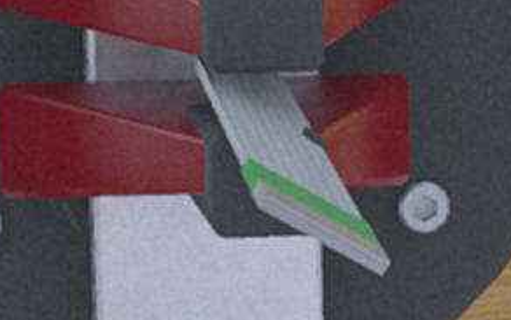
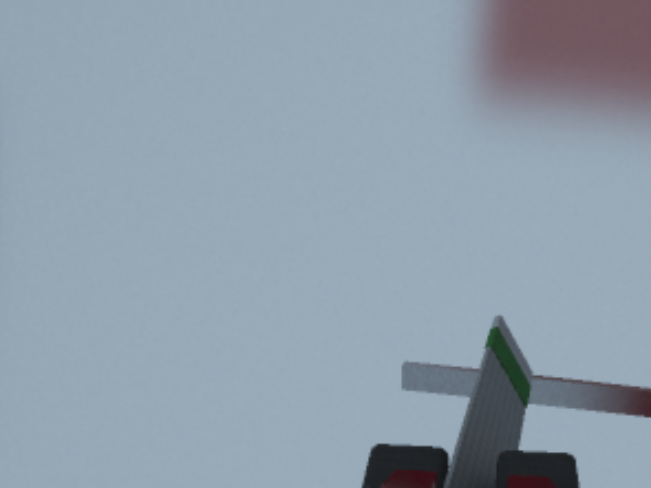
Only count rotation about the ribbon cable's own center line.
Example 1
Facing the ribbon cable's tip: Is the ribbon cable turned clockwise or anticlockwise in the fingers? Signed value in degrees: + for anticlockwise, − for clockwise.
-31
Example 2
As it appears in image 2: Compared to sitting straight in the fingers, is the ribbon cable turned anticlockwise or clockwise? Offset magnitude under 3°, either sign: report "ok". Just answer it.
Anticlockwise
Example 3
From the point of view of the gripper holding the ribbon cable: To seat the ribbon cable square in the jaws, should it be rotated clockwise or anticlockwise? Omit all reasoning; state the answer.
Clockwise
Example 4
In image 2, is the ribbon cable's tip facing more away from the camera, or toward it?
Away
